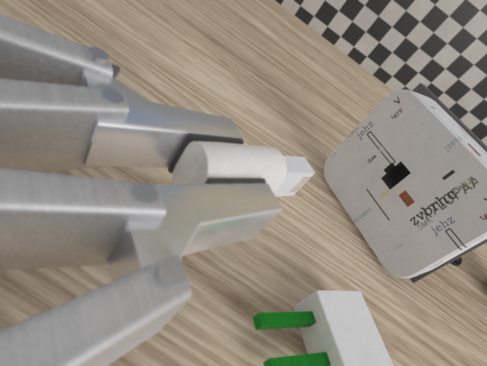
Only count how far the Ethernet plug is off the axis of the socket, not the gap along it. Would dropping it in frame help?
No
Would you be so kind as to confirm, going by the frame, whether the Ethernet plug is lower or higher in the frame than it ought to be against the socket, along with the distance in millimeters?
Lower, 1.0 mm
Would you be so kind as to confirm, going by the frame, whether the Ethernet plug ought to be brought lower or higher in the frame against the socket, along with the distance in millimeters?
Higher, 1.0 mm
